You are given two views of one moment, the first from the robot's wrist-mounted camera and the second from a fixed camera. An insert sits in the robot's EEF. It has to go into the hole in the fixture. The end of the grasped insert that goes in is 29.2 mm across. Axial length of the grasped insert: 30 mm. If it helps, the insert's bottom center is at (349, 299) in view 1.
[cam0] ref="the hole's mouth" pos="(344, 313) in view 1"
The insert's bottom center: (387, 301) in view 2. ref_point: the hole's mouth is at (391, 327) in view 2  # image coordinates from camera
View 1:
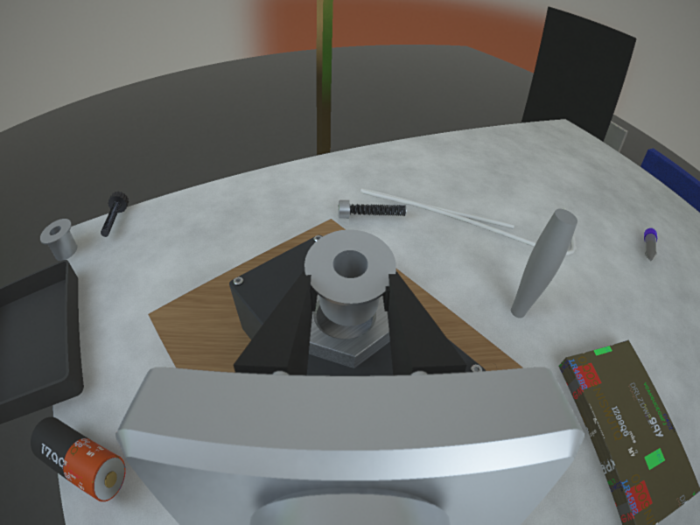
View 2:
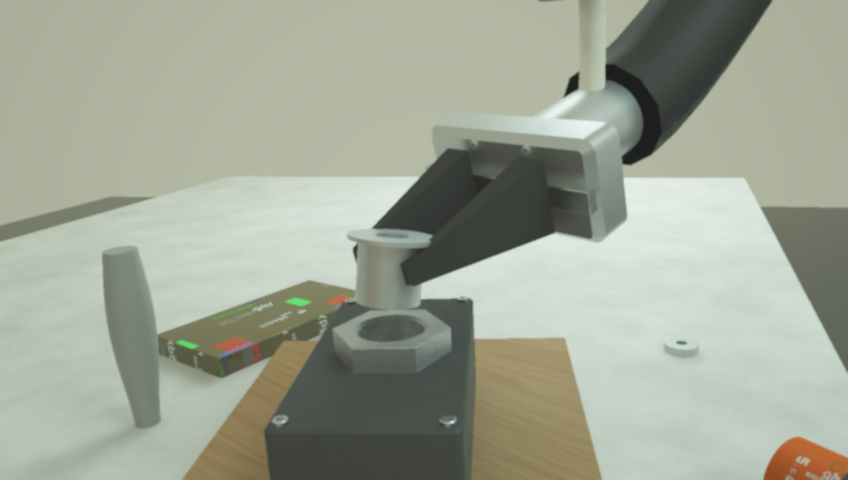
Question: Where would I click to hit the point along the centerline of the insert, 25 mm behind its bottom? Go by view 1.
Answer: (350, 270)
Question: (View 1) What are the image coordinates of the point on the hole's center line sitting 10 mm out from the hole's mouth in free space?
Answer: (345, 301)
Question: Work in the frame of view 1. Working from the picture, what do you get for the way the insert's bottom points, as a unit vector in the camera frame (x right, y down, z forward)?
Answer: [-0.02, 0.60, 0.80]
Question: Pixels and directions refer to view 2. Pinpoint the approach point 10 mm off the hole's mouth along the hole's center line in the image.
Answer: (389, 306)
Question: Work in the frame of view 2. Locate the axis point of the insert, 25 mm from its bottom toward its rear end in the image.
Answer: (391, 246)
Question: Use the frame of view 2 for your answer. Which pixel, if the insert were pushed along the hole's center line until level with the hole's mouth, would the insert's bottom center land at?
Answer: (389, 326)
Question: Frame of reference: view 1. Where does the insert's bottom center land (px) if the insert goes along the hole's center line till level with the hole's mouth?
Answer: (348, 314)
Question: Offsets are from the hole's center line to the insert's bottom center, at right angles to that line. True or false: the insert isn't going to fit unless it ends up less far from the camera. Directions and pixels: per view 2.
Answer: True
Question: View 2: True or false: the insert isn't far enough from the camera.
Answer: False
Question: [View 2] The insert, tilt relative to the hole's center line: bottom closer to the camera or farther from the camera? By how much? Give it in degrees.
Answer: Closer, 5°
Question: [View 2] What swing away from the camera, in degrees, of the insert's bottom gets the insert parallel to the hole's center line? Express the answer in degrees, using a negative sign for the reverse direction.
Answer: +5
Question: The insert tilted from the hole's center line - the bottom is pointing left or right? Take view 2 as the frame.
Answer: Left
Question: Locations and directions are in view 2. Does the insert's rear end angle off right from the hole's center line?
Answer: Yes
